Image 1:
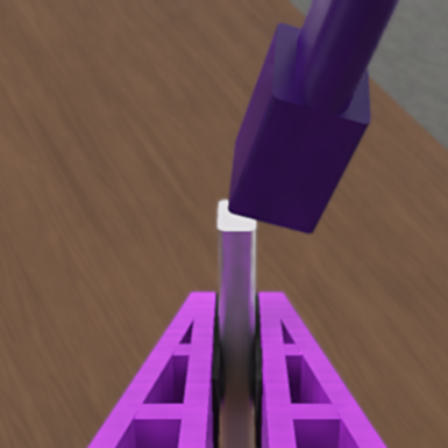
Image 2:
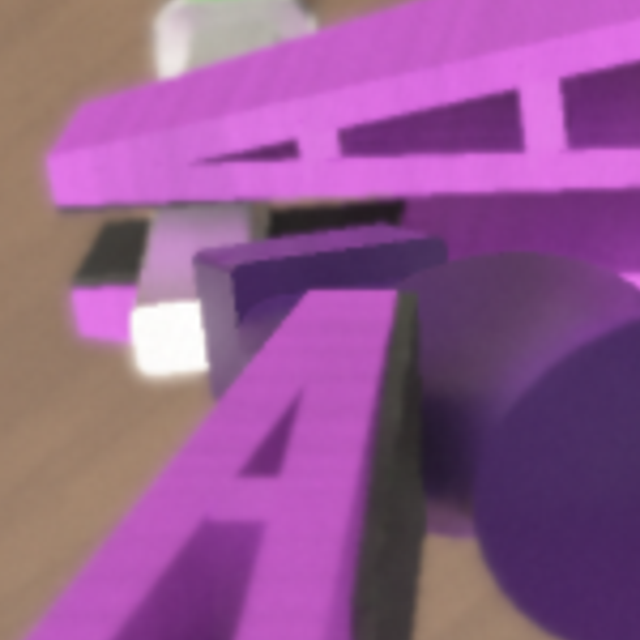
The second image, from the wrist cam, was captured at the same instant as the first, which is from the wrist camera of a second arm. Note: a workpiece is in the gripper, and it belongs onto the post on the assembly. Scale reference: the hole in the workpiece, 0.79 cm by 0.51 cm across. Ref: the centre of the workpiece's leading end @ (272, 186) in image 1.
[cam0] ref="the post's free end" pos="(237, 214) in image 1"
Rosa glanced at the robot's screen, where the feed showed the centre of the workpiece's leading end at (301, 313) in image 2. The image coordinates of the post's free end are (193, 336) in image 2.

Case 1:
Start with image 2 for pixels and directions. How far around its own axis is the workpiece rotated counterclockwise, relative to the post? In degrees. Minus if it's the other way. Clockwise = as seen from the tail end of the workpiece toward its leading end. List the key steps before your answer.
Across its leading end, its midline runs from (291, 236) to (310, 390)
Matched to the post, that would run from (288, 236) to (313, 390)
So it's rolled about 2° clockwise
Final answer: -2

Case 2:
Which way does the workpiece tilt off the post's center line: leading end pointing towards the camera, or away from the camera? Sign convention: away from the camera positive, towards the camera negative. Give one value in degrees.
+20

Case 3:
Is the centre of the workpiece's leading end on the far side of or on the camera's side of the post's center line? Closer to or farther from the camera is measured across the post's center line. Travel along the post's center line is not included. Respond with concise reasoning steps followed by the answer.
Image 2: leading end at (301, 313), post at (193, 336)
Image 1: leading end at (272, 186), post at (237, 214)
Let g be the gap along the axis, d the offset away from image 2's camera, and s the offset to the right in image 2
s ≈ 6.3 mm
In image 2 it looks -2.3 mm out along the axis: 0.39 g + 0.92 d - 0.04 s = -2.3
In image 1 it looks 3.0 mm out along the axis: 0.86 g + 0.13 d - 0.49 s = 3.0
Solving: g = 7.9 mm, d = -5.6 mm
Final answer: Camera's side

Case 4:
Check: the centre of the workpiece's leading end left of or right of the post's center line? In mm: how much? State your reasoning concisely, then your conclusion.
Leading end at (301, 313), post at (193, 336)
Gap along the axis ≈ 7.9 mm
Pushed straight on, it lands at (304, 265)
Its miss has a component of 102.5 px right
Scale that way ≈ 16.18 px/mm
Offset = 102.5 / 16.18 = 6.3 mm
Final answer: Right, 6.3 mm

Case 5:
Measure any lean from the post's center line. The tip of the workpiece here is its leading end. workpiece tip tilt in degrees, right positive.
-10

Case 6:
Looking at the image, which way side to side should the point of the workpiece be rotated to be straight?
Right
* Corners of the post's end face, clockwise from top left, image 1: (218, 199), (255, 200), (256, 230), (217, 230)
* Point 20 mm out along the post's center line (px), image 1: (236, 49)
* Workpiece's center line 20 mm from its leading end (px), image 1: (342, 25)
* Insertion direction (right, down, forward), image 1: [0.00, 0.79, 0.61]
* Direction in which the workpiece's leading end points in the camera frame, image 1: [-0.28, 0.59, 0.76]
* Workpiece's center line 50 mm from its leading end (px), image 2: (501, 396)
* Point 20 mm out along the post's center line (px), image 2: (172, 474)
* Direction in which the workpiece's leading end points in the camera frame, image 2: [-0.28, -0.08, 0.96]
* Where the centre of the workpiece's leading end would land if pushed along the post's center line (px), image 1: (270, 248)

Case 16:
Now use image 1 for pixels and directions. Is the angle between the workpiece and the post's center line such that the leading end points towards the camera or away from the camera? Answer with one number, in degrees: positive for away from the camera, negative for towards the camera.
+14

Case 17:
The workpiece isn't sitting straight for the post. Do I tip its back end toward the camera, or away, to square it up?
Away
